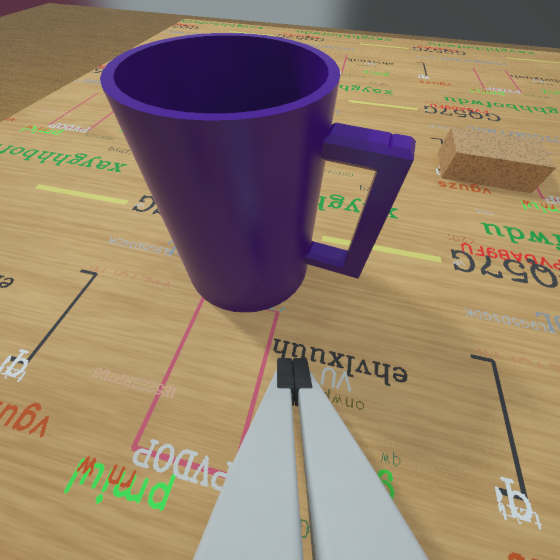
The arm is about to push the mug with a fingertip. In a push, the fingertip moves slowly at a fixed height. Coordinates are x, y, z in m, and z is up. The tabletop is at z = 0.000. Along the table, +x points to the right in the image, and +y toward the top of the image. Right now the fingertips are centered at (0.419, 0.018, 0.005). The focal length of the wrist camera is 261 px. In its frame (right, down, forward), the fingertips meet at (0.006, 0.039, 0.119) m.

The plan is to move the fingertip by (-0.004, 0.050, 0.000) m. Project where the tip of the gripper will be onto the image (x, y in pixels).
(281, 277)

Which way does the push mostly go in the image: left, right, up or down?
up

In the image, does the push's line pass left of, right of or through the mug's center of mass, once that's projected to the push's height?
Right of it

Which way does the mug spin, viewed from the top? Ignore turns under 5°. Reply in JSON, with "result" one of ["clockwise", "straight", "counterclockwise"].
{"result": "counterclockwise"}

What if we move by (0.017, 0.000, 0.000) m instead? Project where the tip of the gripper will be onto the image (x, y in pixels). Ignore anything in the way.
(328, 366)

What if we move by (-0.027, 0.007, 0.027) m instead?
(226, 326)
